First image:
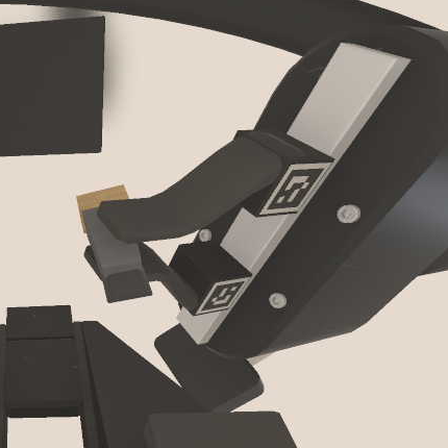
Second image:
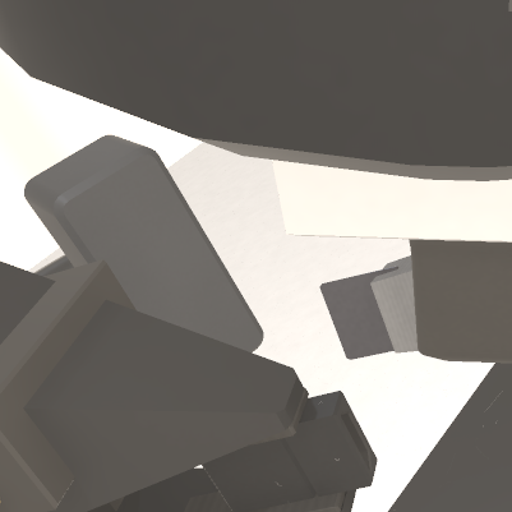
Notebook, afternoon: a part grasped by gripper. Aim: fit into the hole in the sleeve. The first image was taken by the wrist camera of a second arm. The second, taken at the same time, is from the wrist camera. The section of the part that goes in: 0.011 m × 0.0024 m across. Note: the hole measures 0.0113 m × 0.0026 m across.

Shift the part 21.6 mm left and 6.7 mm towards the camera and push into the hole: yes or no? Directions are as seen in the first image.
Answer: No. Tilt the part's tail end 3.9 degrees towards the camera, pivoting on its tip. Turn it 12.3 degrees counterclockwise, as seen from its tail end. Then make that move, and guide it straight in.
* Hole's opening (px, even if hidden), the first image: (38, 313)
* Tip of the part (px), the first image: (129, 296)
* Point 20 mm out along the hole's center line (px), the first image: (36, 255)
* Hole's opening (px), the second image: (358, 438)
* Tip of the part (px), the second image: (336, 319)
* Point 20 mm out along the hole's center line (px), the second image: (486, 409)
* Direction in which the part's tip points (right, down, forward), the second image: [-0.94, 0.21, 0.27]
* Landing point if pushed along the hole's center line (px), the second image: (288, 331)
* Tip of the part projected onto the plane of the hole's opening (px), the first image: (135, 318)
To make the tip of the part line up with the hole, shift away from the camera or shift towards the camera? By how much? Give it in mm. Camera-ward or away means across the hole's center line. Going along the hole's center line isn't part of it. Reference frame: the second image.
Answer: 15.3 mm away
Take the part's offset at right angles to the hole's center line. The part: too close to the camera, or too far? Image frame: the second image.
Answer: Too close
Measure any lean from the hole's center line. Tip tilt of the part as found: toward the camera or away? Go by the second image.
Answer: As found, the tip is tilted 3.4° away from the camera.
